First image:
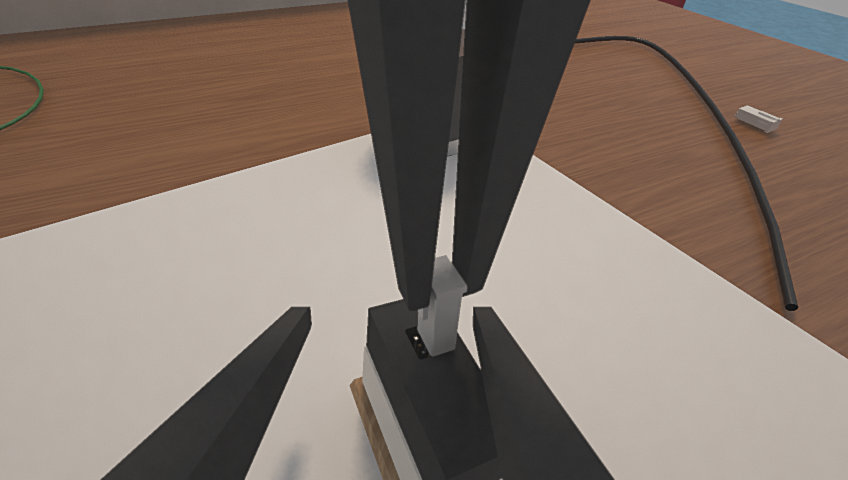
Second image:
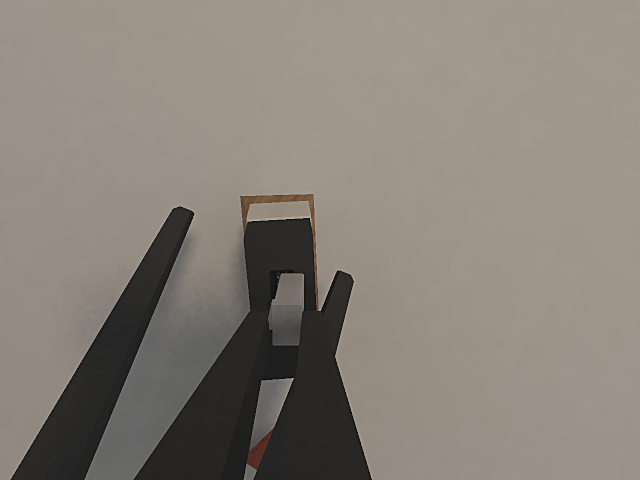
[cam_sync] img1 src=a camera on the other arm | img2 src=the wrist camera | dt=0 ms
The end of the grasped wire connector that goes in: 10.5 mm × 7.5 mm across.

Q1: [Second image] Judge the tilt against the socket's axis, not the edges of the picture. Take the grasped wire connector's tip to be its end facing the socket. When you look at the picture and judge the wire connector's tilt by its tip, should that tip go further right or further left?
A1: The tip should go further left.

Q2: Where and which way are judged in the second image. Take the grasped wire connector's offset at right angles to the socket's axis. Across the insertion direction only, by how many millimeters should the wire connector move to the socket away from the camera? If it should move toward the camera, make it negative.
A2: -1 mm

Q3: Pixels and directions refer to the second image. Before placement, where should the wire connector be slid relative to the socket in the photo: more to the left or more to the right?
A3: It should be slid more to the left.

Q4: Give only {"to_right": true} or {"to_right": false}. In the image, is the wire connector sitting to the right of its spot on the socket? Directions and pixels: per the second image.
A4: {"to_right": true}

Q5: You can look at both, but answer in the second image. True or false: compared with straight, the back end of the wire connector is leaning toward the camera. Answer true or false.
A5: true
